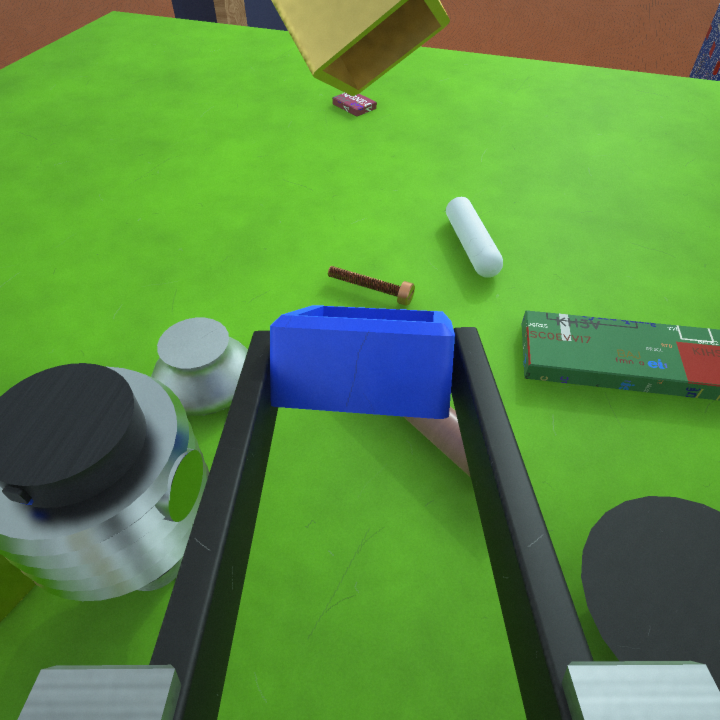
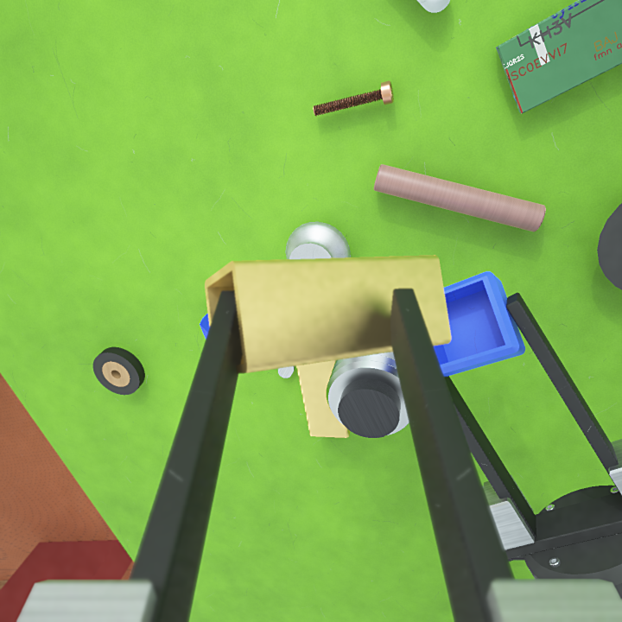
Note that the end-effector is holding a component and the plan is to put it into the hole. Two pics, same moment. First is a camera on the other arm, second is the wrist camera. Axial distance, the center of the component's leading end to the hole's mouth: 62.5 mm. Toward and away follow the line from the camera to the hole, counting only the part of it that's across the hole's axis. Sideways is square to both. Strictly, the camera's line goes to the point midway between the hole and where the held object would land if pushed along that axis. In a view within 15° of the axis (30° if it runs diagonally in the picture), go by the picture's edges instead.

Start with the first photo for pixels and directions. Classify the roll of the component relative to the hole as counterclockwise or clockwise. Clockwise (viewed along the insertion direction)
Clockwise

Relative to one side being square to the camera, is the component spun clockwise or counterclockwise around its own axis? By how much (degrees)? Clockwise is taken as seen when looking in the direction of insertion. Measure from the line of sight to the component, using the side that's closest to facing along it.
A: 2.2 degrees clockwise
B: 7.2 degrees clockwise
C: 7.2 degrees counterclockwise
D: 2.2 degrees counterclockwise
B

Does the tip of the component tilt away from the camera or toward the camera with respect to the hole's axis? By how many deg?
3.7 degrees toward

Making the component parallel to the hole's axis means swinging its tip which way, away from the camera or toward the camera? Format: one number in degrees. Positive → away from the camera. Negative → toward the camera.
3.7

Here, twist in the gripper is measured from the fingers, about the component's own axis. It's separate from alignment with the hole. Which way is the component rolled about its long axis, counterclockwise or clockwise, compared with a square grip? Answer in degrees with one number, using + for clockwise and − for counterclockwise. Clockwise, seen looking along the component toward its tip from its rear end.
-14.5

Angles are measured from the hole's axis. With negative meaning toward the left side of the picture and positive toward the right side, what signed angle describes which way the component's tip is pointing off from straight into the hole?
+31.9°

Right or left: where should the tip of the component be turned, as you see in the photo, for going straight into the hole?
left

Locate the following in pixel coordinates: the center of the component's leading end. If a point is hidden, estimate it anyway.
(384, 47)

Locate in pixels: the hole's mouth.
(371, 313)

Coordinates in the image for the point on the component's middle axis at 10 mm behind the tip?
(363, 8)

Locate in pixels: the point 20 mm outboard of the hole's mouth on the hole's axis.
(375, 232)

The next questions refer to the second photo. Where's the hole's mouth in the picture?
(460, 323)

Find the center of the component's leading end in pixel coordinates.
(415, 305)

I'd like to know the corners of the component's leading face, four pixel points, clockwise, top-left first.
(384, 272), (438, 253), (452, 343), (395, 349)

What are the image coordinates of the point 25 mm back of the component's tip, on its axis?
(357, 310)

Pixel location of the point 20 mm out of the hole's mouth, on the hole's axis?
(447, 318)

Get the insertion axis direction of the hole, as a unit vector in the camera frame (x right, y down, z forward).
[0.53, 0.11, 0.84]

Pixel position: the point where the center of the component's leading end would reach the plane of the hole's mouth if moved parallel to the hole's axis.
(461, 323)

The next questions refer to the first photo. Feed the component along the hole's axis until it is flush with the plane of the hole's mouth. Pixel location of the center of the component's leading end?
(373, 313)
